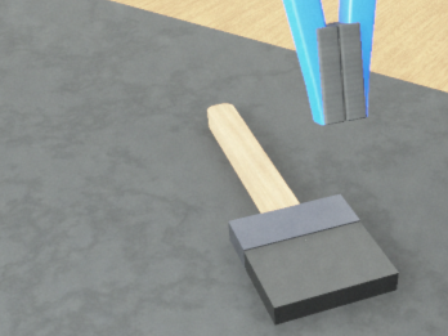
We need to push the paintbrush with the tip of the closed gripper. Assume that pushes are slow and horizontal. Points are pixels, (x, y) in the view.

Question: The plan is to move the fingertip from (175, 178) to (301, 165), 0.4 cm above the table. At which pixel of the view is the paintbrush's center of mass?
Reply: (286, 217)

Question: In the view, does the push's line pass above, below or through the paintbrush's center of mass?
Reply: Above it

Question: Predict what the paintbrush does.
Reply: It slides, and turns clockwise by about 30° (seen from above).
